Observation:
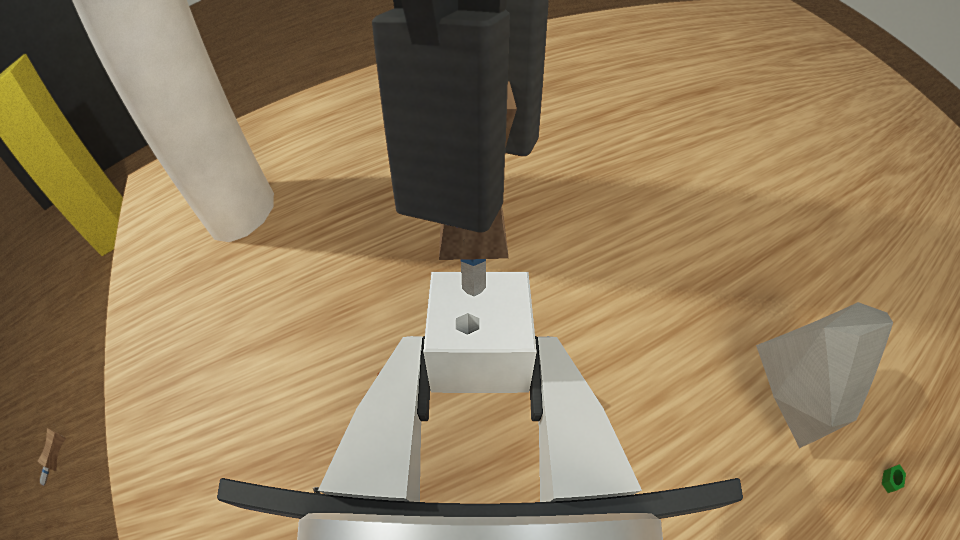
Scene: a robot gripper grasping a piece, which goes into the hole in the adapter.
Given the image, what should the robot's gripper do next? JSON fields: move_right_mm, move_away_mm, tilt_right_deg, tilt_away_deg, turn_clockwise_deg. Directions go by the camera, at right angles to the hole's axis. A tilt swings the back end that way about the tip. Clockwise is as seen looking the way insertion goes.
{"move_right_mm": -1.6, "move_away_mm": 0.0, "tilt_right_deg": 0, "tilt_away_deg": -1, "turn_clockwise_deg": 2}
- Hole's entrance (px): (467, 323)
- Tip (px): (473, 290)
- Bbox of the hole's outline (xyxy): [455, 313, 479, 334]
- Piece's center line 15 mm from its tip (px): (473, 238)
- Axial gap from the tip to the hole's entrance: 11.7 mm
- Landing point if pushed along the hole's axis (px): (474, 323)
